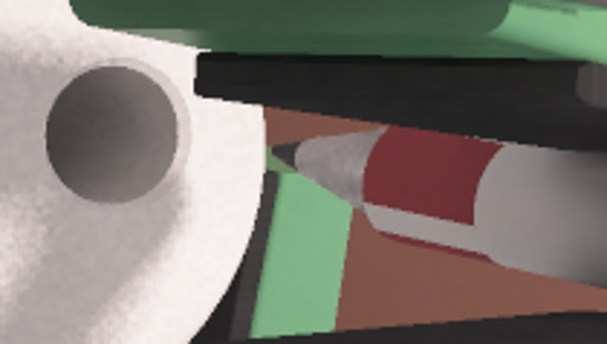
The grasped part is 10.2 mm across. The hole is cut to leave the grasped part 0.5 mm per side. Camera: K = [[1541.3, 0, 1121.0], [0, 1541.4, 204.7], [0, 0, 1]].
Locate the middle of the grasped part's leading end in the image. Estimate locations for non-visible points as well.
(277,150)
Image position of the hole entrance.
(120,135)
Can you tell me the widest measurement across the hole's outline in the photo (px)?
139
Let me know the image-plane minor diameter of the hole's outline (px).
131
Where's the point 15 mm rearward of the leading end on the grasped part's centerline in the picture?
(420,180)
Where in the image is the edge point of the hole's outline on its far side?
(184,142)
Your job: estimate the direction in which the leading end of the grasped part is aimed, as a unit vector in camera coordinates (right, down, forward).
[-0.93, -0.17, 0.33]
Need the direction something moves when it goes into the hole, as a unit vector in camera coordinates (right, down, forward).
[-0.94, -0.09, 0.34]
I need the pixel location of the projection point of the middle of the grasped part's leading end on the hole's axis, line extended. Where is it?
(217,145)
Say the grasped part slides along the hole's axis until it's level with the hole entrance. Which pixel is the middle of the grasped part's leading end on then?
(182,141)
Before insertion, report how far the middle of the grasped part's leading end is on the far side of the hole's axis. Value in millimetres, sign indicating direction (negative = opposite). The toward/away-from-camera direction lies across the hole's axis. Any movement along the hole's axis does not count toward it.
5.5
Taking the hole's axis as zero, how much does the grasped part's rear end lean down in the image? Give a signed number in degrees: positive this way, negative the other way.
5
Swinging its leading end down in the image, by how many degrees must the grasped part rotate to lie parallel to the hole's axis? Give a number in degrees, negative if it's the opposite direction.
5
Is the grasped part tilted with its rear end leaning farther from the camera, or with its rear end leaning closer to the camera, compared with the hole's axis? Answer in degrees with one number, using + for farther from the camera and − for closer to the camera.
1
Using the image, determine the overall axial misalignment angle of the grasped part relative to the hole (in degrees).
5
